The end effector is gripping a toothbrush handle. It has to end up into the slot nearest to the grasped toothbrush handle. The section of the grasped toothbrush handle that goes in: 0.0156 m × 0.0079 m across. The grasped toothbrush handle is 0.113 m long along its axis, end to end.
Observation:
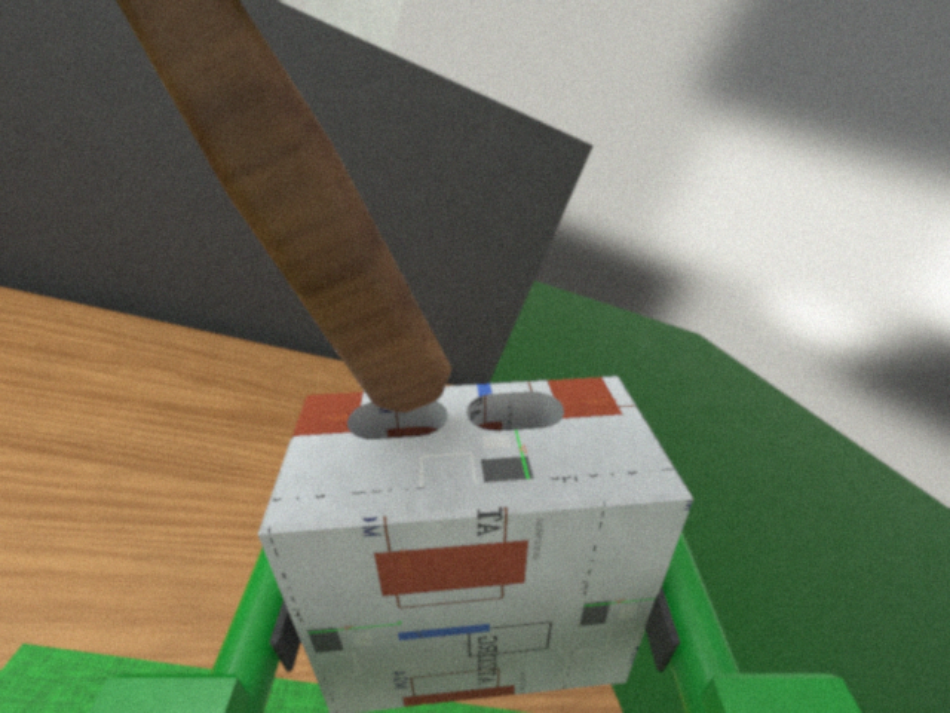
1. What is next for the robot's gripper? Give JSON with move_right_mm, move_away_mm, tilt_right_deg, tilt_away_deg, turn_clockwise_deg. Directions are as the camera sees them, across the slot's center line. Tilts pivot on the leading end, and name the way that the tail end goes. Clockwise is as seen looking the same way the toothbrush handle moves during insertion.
{"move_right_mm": -4.5, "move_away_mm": 2.6, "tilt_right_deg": 21, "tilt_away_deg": -1, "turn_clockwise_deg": 1}
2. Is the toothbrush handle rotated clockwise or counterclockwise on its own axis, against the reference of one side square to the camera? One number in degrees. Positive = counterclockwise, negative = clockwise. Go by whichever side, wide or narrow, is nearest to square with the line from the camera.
-18
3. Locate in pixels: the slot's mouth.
[398, 417]
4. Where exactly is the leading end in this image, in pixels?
[420, 399]
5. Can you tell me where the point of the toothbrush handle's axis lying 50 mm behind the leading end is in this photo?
[248, 116]
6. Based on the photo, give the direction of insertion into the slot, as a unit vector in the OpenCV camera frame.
[0.00, 0.84, 0.54]
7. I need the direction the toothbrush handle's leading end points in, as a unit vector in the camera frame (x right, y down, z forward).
[0.37, 0.75, 0.54]
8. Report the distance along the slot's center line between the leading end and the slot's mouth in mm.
5.9 mm
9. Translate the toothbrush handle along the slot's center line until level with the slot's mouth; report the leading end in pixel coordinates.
[422, 423]
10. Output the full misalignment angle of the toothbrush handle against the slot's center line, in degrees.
21°
